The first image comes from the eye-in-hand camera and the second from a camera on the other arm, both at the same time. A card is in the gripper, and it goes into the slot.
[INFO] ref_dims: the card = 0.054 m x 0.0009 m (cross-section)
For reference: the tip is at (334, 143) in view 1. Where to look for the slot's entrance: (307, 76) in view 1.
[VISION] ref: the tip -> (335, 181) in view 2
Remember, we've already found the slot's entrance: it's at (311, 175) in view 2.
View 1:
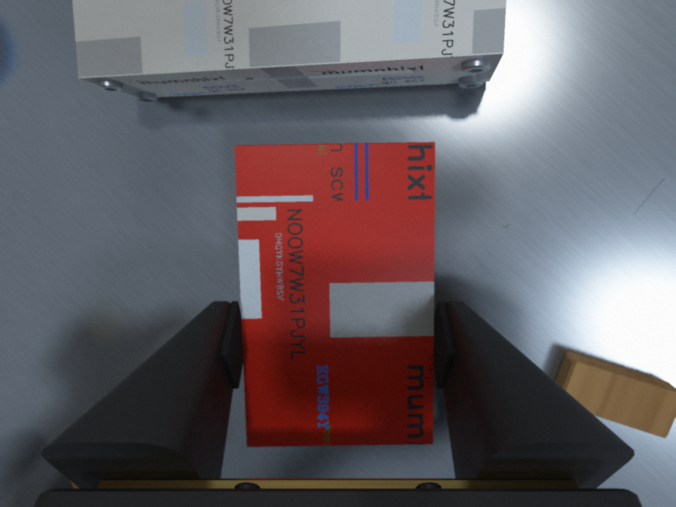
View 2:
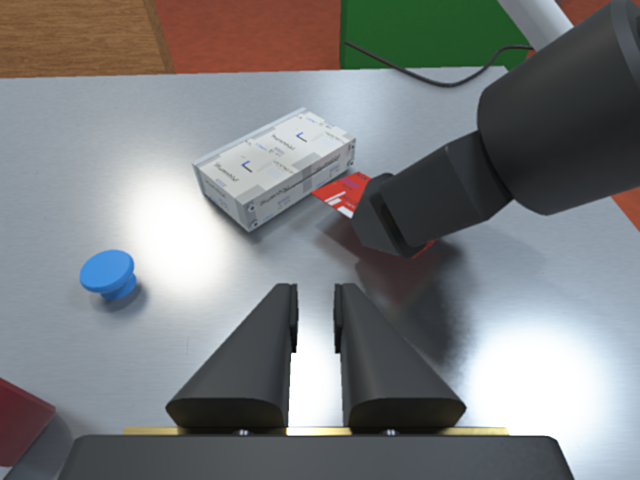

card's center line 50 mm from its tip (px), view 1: (337, 324)
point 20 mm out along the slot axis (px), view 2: (330, 188)
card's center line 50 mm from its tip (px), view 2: (390, 213)
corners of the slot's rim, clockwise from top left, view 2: (284, 191), (336, 159), (336, 161), (284, 193)
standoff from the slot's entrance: 17.8 mm
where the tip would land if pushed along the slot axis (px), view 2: (319, 170)
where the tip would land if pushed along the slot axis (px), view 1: (334, 74)

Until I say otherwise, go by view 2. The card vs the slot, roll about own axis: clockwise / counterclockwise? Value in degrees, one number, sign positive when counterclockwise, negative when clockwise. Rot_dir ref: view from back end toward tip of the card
-12

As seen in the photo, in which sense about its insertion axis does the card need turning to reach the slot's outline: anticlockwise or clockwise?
anticlockwise

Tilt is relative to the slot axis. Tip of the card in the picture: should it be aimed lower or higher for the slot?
higher

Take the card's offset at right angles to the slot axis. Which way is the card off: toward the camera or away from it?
Away from the camera, 4.5 mm.

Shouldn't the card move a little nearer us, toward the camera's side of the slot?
Yes
